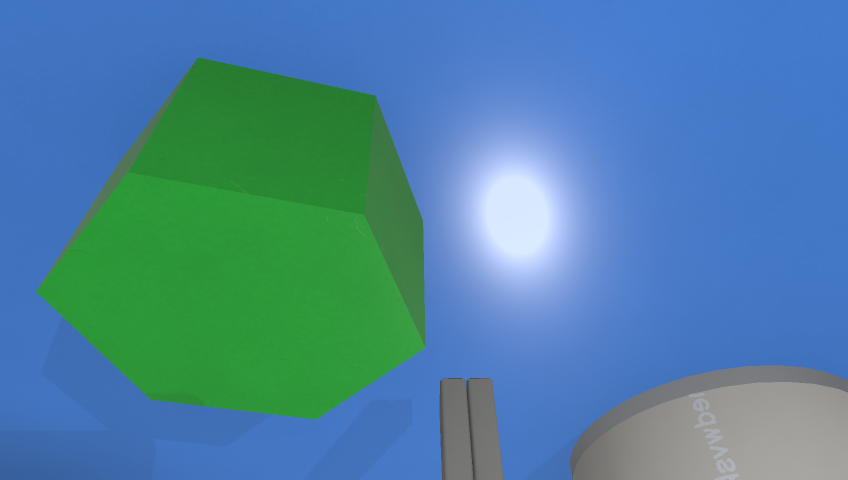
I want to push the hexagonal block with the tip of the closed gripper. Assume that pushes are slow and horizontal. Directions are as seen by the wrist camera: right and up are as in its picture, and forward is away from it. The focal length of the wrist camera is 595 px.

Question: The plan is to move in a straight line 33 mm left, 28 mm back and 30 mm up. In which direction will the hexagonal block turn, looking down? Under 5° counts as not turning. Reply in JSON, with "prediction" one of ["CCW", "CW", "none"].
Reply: {"prediction": "none"}

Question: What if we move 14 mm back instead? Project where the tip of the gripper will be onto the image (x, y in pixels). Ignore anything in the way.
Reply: (469, 410)

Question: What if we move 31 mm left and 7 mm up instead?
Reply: (322, 360)
